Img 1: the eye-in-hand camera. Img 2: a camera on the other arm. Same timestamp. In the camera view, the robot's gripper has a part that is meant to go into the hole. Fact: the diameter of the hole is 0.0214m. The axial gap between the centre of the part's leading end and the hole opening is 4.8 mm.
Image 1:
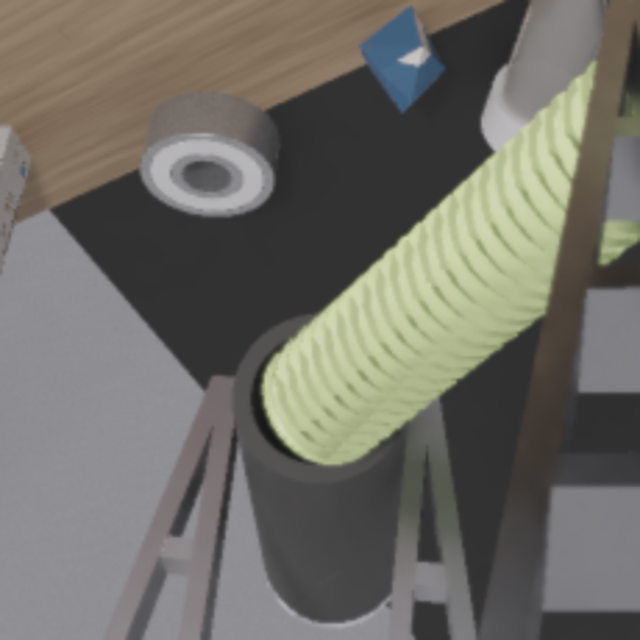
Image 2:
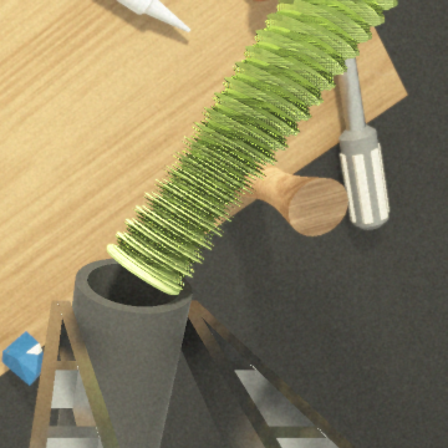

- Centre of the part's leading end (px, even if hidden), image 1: [318, 404]
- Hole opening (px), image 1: [320, 395]
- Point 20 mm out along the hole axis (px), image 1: [315, 342]
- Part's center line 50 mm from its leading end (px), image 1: [505, 246]
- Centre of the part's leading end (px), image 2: [140, 272]
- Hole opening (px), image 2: [132, 283]
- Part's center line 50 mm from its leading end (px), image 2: [282, 77]
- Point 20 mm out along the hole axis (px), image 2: [145, 205]
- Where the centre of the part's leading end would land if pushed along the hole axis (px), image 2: [137, 290]
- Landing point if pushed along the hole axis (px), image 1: [319, 416]

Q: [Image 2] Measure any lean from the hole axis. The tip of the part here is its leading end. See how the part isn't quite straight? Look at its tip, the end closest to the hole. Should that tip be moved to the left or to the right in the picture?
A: Right

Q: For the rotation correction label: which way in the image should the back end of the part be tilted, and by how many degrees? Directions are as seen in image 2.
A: Left, 26°

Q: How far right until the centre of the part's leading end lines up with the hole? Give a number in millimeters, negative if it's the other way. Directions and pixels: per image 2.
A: -1.3

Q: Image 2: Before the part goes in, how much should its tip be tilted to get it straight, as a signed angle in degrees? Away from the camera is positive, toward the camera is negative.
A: +19°

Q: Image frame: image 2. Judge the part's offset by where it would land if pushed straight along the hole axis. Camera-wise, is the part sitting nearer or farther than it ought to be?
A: nearer

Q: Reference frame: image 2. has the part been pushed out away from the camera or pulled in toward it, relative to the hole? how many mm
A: pulled in toward the camera, 3.0 mm

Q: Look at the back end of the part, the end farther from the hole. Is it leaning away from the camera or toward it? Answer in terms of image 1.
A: Away

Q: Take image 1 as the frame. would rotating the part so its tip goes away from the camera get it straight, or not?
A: yes
